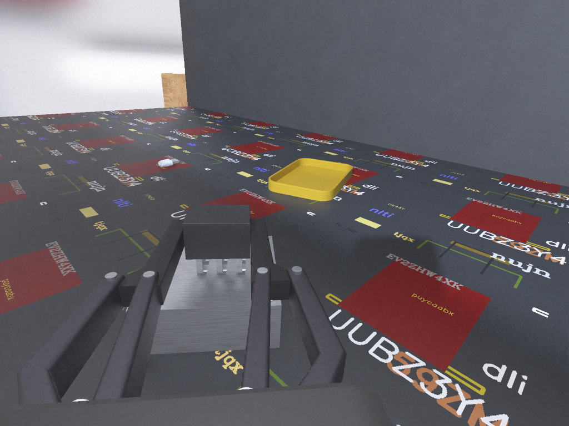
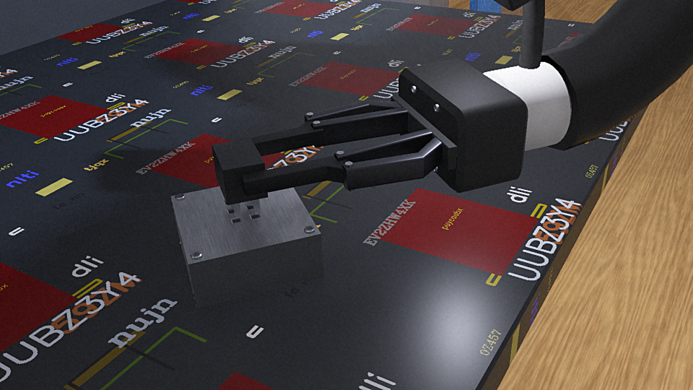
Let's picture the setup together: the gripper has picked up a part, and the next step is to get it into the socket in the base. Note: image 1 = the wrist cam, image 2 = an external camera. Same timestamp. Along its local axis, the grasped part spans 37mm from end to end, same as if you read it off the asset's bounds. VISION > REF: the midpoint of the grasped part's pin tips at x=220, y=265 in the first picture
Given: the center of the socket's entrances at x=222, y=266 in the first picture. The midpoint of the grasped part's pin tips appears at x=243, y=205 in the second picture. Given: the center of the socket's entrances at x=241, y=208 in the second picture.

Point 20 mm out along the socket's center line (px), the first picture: x=221, y=240
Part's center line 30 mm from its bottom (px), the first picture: x=218, y=223
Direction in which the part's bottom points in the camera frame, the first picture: [-0.05, 0.90, 0.43]
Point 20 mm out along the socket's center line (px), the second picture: x=237, y=181
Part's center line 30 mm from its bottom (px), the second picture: x=238, y=163
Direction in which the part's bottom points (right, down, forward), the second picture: [0.03, 0.87, 0.50]
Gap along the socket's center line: 2.4 mm
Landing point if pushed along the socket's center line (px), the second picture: x=244, y=208
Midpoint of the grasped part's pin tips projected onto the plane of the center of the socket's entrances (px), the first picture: x=220, y=268
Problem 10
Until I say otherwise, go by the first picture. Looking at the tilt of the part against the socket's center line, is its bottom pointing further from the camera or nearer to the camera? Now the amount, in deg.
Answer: Further, 1 degree
